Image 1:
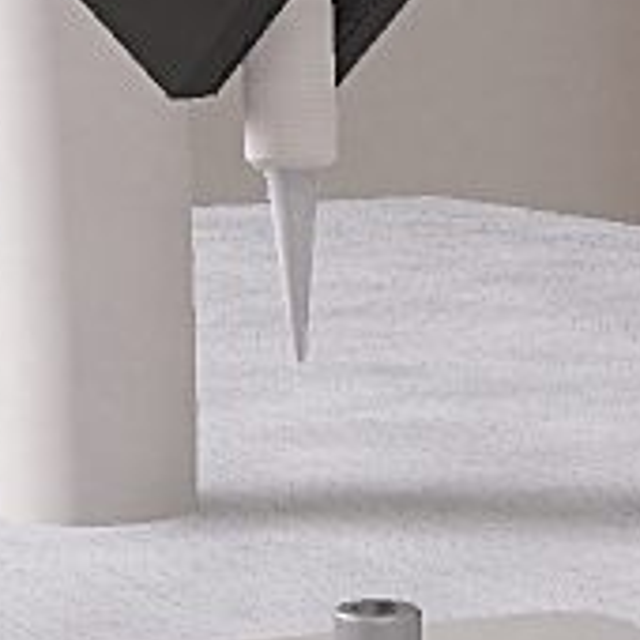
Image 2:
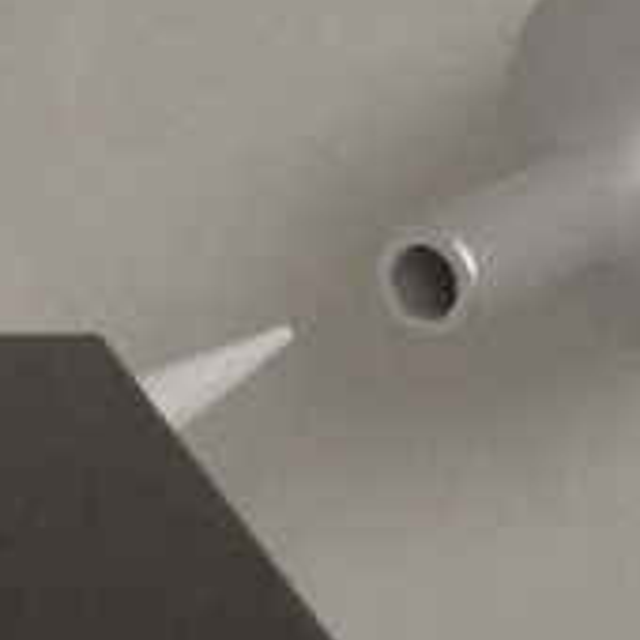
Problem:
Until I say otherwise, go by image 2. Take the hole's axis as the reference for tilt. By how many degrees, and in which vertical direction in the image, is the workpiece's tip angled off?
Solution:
2° up
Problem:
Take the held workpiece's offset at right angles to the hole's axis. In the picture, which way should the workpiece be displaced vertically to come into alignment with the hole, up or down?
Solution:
Down
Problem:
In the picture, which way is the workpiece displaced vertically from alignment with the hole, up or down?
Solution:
Up
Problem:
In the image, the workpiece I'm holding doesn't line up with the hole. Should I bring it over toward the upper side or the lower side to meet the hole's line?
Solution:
lower
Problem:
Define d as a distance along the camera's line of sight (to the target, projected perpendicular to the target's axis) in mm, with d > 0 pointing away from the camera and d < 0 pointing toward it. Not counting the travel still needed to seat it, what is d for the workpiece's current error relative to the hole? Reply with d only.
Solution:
-8.1
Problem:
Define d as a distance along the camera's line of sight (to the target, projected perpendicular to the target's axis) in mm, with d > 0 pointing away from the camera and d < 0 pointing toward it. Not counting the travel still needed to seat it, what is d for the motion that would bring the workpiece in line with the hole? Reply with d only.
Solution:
8.1
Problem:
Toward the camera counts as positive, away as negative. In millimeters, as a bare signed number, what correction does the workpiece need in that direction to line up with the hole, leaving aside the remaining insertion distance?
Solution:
-8.1
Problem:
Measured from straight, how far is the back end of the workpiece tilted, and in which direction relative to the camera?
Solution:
3°, toward the camera
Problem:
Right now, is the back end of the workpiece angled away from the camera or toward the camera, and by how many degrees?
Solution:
Toward the camera, 3 degrees
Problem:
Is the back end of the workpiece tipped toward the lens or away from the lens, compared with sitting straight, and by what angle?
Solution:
Toward the lens, 3°
